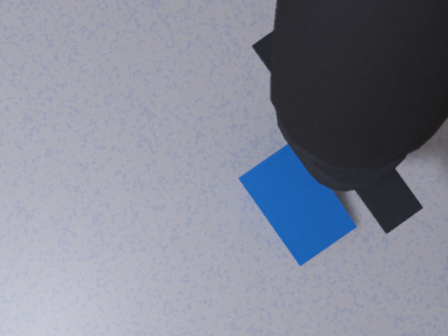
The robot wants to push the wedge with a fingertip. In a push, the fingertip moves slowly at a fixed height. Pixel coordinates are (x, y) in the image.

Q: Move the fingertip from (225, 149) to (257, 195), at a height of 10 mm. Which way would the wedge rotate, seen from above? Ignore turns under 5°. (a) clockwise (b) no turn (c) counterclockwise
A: c
